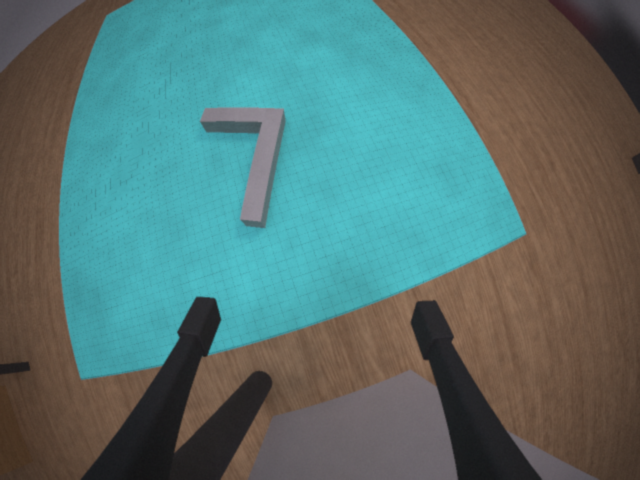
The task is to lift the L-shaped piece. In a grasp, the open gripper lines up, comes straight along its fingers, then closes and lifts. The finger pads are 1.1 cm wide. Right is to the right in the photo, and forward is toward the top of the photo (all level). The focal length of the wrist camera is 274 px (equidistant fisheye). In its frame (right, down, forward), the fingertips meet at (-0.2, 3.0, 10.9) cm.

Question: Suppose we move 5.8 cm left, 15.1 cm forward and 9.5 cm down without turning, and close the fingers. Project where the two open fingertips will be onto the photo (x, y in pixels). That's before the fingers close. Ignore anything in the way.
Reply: (212, 138) and (298, 134)

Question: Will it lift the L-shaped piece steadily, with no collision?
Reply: Yes.

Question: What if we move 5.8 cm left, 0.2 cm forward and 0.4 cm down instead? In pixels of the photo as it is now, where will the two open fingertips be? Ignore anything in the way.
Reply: (121, 296) and (276, 310)

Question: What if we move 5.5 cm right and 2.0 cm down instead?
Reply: (345, 310) and (489, 303)

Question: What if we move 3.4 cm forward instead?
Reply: (223, 231) and (409, 234)

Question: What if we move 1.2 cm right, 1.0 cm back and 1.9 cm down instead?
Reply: (255, 329) and (422, 329)
